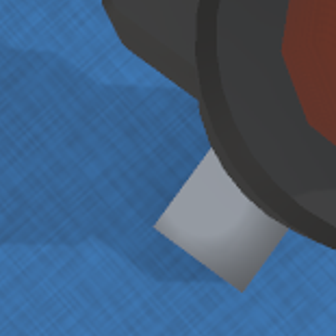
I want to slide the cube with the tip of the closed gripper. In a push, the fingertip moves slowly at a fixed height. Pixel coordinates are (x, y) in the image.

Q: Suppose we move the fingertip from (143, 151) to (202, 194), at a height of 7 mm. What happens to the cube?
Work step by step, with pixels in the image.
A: In the image, it goes mostly right.
The center of mass is at (228, 213).
The push's line passes through the center of mass.
Pushing right, through the center of mass, slides it with almost no turn.
Answer: It slides along with almost no turn.
